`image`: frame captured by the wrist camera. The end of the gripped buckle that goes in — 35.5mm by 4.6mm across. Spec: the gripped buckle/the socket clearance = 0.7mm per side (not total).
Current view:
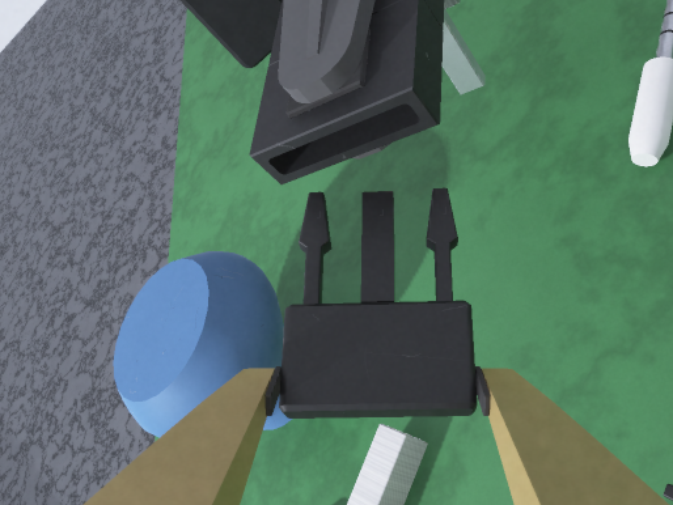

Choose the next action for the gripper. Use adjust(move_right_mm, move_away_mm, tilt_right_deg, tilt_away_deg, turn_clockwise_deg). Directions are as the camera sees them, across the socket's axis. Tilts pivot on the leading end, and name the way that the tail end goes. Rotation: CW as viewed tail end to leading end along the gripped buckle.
adjust(-9.7, -13.0, -4, -5, -29)
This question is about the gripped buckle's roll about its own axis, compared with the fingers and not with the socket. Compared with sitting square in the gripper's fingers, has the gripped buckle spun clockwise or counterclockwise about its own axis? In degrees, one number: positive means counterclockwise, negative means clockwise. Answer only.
3
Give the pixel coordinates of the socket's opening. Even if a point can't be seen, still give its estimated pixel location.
(340, 141)
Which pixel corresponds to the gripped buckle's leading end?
(378, 195)
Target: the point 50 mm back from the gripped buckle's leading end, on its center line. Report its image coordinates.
(378, 405)
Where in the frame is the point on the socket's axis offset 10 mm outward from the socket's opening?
(335, 177)
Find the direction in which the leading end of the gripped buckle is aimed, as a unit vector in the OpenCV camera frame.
[0.00, -0.91, 0.41]
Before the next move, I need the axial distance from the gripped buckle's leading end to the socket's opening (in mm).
3 mm
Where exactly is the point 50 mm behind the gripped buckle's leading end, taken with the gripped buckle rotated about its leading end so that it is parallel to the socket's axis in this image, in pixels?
(360, 396)
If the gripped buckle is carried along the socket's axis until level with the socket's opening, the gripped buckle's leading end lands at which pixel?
(379, 185)
